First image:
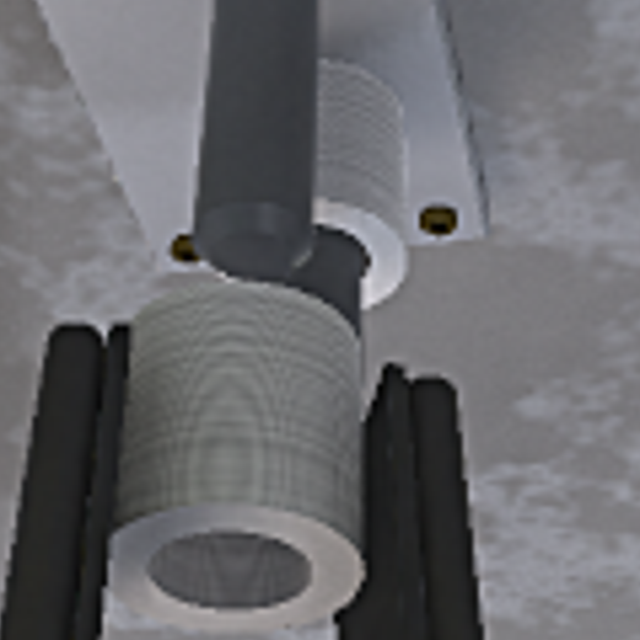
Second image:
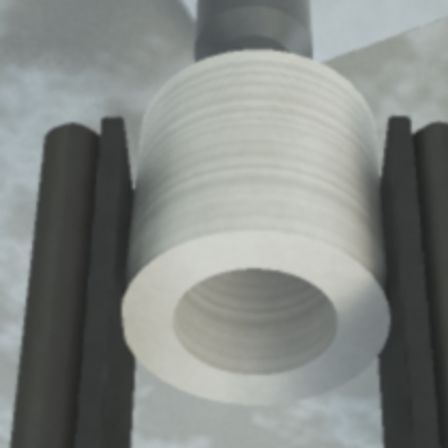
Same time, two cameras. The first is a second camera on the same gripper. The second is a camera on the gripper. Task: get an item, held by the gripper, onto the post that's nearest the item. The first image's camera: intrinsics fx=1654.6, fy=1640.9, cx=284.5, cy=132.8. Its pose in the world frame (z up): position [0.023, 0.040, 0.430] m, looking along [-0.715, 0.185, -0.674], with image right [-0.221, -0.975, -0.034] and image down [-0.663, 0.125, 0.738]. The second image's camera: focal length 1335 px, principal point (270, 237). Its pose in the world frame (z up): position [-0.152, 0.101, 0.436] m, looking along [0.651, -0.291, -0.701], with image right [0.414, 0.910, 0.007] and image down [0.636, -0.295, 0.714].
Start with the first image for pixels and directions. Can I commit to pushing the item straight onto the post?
Yes. It's lined up and straight, so slide it straight on.
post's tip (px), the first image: (251, 257)
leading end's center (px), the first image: (240, 351)
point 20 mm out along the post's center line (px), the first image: (239, 459)
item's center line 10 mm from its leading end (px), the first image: (235, 456)
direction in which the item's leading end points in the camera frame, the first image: [0.02, -0.73, 0.68]
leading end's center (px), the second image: (258, 141)
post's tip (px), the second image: (253, 67)
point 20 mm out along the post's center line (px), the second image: (253, 227)
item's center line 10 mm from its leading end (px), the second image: (257, 227)
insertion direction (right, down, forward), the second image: [-0.01, -0.71, 0.70]
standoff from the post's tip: 9.9 mm
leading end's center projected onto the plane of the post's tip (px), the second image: (258, 67)
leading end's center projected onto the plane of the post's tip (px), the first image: (246, 256)
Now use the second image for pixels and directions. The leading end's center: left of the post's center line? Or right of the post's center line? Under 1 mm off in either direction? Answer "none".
none
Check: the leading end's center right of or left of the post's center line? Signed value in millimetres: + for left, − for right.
-0.4
